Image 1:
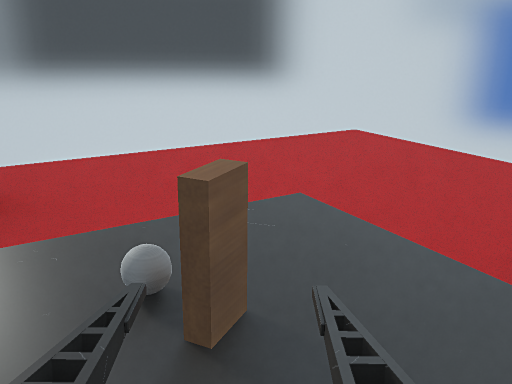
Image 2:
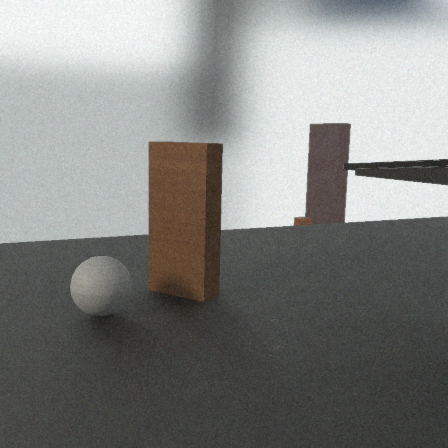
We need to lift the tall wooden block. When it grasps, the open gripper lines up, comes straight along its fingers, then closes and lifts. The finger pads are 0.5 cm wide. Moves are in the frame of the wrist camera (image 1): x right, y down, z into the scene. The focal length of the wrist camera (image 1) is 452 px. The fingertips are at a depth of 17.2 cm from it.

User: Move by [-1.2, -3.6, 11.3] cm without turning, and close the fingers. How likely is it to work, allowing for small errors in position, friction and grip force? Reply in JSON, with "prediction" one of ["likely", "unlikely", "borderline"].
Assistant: {"prediction": "likely"}
